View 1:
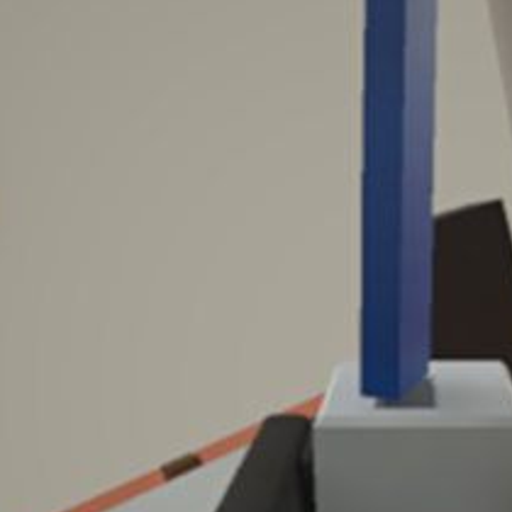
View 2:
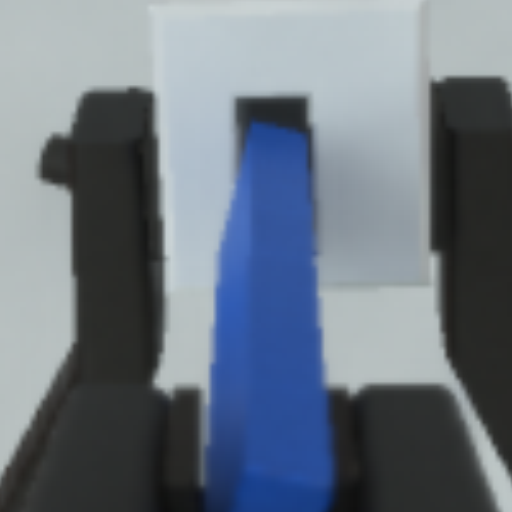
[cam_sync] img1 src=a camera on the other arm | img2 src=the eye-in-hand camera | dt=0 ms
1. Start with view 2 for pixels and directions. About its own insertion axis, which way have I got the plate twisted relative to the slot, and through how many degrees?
Clockwise, through 16 degrees.

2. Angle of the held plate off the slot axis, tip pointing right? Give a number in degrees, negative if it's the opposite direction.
-1

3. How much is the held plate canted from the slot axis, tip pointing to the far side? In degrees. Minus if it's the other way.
0

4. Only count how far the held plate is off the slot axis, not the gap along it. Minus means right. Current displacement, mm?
1.5 mm

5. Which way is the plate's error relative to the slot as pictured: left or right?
Left

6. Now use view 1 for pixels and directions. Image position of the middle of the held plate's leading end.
(396, 385)

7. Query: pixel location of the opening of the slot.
(407, 390)

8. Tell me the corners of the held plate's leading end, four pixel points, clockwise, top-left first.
(360, 397), (393, 371), (429, 374), (399, 401)

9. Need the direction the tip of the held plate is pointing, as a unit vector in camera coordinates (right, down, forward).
[-0.02, 0.96, 0.26]

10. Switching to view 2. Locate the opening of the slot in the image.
(275, 176)

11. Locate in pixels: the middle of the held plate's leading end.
(261, 193)

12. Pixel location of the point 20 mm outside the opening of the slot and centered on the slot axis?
(273, 239)

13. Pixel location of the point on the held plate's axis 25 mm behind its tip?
(261, 277)

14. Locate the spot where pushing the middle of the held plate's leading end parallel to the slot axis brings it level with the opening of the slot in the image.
(261, 189)

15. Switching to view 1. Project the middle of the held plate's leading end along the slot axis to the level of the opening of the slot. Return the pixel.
(396, 393)

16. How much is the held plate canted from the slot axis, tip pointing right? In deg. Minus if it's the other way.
-1

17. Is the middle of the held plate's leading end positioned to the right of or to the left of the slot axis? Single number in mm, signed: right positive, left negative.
-1.6
